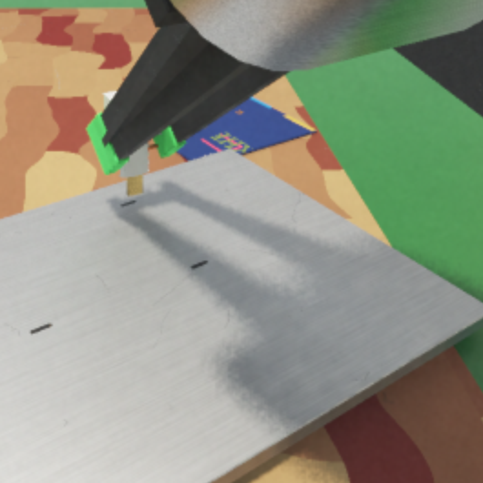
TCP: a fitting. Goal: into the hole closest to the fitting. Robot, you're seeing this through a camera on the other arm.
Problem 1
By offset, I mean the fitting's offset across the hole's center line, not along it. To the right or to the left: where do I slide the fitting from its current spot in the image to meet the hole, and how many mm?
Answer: To the left, 2.7 mm
